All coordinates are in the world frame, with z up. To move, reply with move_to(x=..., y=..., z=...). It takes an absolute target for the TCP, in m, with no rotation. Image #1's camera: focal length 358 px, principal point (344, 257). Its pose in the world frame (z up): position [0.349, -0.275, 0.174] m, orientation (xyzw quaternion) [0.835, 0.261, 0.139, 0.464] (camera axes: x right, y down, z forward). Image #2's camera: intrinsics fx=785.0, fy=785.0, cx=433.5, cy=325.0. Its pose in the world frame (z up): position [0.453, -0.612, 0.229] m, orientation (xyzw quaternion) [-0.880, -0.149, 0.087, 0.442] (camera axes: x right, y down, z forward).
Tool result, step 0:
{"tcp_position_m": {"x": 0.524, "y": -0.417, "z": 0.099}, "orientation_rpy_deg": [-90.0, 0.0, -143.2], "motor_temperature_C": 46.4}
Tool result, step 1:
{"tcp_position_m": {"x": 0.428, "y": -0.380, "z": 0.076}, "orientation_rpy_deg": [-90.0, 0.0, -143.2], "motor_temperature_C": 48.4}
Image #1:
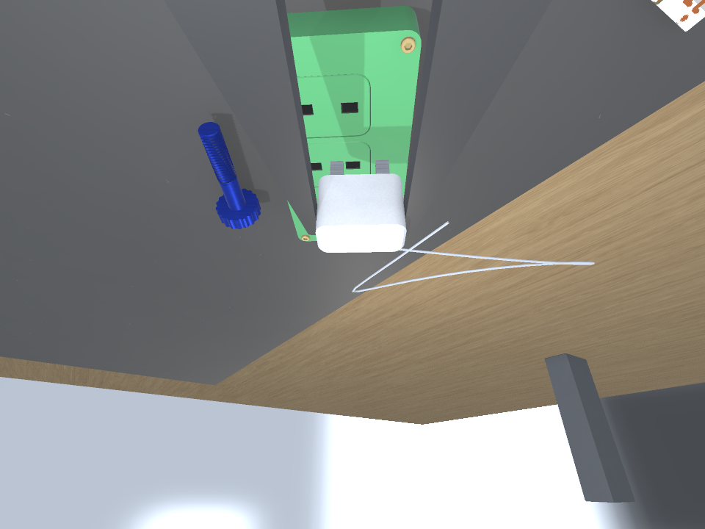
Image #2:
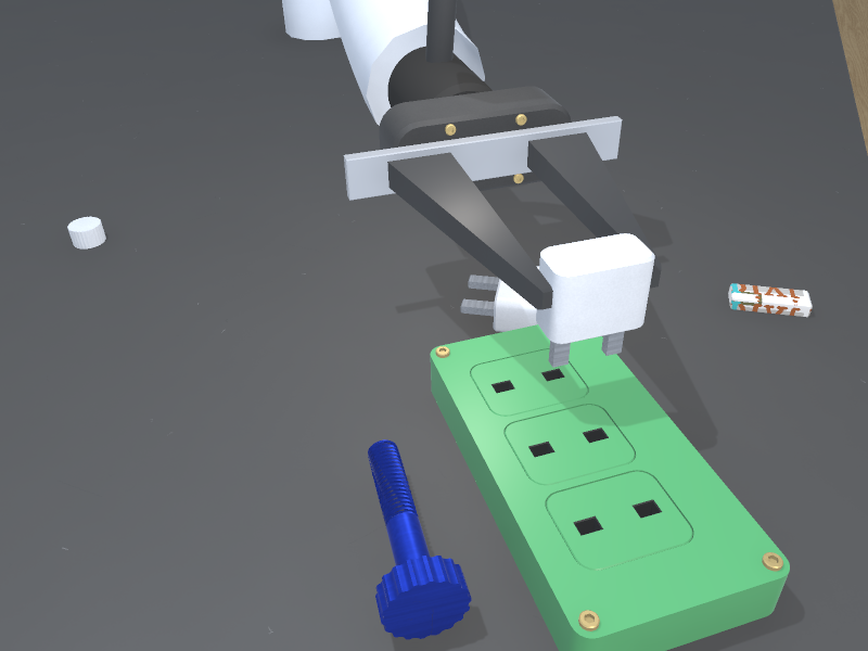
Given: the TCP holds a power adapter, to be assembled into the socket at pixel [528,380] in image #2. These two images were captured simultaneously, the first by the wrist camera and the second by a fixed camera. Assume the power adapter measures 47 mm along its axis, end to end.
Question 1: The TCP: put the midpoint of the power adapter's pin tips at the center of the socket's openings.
move_to(x=0.406, y=-0.376, z=0.056)
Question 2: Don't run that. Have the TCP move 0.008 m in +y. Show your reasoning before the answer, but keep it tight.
Now at {"x": 0.428, "y": -0.380, "z": 0.076}
Move by {"x": 0.000, "y": 0.008, "z": 0.000}
x: 0.428 + 0.000 = 0.428
y: -0.380 + 0.008 = -0.372
z: 0.076 + 0.000 = 0.076
So: move_to(x=0.428, y=-0.372, z=0.076)
